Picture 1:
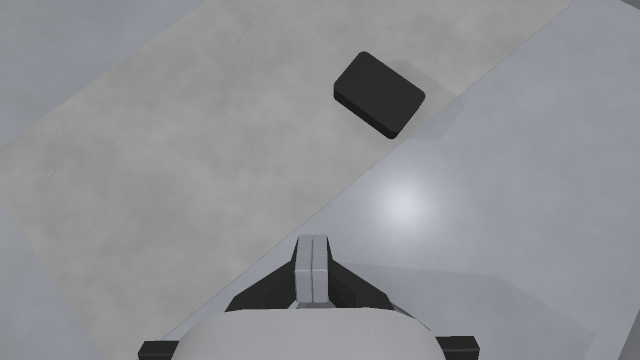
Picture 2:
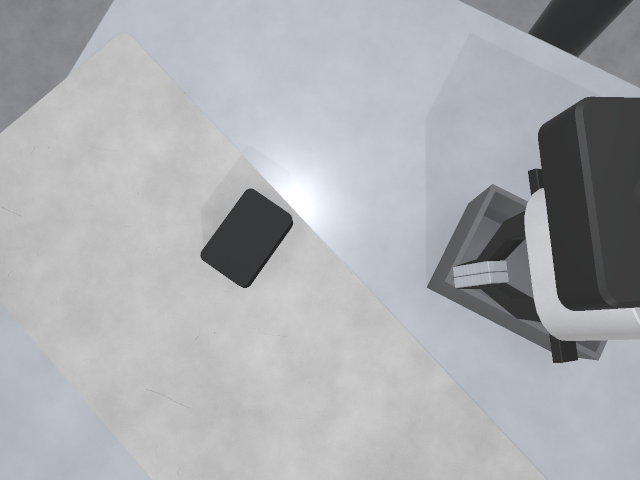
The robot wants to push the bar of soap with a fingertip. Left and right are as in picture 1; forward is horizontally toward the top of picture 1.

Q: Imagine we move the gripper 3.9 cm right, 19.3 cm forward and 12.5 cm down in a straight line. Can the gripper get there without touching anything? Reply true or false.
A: true
